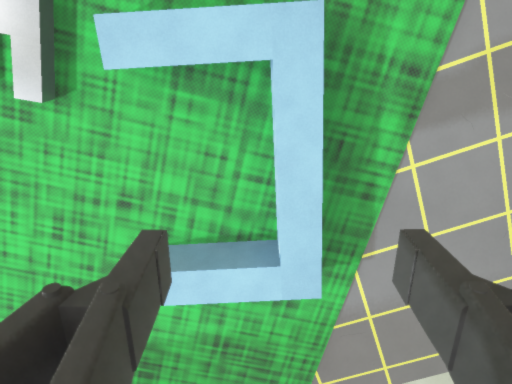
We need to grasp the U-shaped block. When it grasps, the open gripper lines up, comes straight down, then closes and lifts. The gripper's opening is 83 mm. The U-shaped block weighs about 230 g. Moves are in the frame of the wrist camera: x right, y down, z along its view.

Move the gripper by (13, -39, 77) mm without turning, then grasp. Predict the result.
It's held firmly, and lifts cleanly.

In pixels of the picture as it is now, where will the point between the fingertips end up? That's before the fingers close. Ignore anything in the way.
(295, 165)
